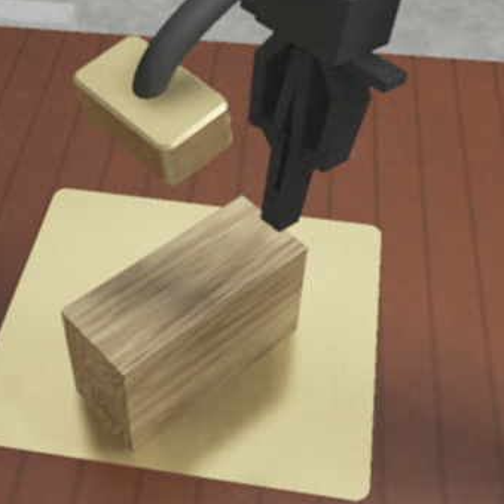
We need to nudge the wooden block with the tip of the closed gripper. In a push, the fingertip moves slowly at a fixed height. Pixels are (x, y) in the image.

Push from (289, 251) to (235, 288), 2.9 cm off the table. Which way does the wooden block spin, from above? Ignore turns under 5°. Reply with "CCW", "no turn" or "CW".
no turn
